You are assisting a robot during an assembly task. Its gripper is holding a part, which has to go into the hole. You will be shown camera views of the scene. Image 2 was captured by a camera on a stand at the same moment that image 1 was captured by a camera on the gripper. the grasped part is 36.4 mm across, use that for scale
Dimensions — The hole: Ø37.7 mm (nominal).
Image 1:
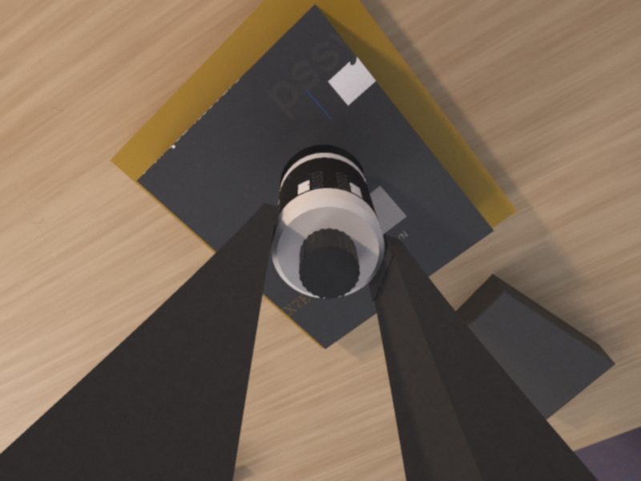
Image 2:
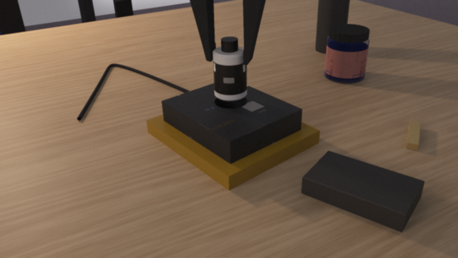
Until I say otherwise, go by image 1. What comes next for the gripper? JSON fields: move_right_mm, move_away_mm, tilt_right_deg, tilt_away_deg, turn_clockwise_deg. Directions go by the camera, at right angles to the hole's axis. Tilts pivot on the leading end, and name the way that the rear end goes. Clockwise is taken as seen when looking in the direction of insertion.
{"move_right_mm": -0.1, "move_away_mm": -0.1, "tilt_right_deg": 0, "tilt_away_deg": 0, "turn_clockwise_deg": 0}
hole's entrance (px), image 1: (323, 187)
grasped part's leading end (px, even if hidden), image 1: (323, 194)
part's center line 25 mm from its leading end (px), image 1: (325, 218)
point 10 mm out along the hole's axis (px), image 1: (323, 195)
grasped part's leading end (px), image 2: (230, 94)
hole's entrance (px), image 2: (230, 101)
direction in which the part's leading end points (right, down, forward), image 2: [0.02, 0.87, 0.49]
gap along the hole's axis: 8 mm
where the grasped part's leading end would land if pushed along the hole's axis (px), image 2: (230, 101)
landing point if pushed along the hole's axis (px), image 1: (323, 187)
